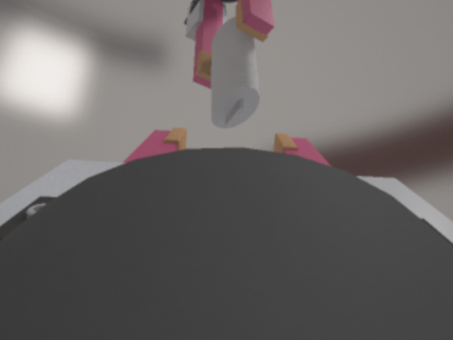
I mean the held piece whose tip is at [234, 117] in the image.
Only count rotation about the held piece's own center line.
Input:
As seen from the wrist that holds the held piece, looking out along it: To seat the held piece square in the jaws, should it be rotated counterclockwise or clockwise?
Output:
counterclockwise
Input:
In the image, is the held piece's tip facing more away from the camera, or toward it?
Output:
toward
